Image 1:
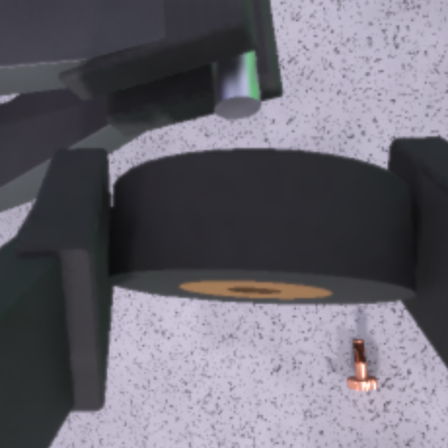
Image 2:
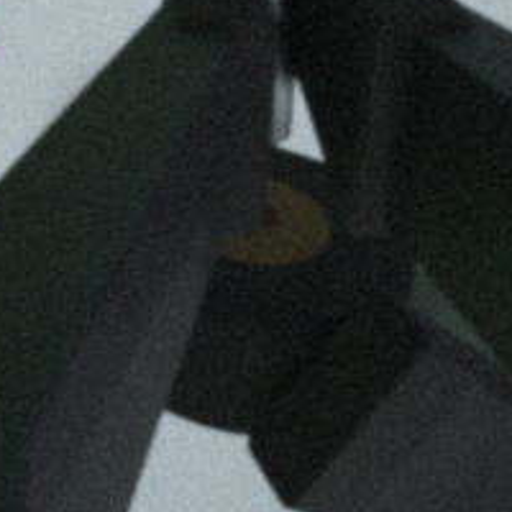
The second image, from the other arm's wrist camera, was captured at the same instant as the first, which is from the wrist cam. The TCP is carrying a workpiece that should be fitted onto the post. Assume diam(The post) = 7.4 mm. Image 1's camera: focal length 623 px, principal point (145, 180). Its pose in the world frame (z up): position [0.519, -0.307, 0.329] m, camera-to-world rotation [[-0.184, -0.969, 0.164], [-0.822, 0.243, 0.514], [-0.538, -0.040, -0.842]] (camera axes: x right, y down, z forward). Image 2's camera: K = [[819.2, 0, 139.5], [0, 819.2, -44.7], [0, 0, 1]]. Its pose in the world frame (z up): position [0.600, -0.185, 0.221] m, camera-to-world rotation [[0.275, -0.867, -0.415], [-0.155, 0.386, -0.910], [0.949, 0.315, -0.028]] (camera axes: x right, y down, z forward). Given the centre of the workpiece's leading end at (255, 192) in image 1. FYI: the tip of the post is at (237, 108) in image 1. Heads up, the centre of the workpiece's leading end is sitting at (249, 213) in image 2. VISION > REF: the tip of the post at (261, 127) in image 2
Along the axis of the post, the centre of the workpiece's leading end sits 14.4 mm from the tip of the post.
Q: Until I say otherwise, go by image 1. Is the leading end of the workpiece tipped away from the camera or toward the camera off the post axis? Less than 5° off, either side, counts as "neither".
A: toward

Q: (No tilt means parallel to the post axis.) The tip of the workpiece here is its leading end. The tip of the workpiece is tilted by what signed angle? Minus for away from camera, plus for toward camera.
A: +7°

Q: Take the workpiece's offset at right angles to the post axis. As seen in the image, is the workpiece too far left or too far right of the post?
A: Too far right

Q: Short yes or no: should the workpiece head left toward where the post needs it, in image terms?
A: Yes

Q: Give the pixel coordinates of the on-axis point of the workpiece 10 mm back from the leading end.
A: (254, 258)

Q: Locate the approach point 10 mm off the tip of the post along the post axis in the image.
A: (243, 165)

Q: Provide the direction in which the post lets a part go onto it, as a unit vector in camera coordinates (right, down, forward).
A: [-0.03, -0.92, 0.39]

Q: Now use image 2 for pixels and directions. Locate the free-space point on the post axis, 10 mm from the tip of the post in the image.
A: (256, 193)

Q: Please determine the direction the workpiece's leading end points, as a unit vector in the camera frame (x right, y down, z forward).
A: [0.08, -0.96, -0.26]

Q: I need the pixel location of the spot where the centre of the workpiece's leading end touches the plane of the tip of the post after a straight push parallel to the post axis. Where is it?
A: (255, 121)

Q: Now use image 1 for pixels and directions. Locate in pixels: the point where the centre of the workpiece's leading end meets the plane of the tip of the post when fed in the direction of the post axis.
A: (247, 107)

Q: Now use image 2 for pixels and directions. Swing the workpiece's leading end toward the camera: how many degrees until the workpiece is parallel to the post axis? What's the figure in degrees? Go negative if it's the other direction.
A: +9

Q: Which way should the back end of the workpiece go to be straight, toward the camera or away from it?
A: Away from the camera, by 9°.
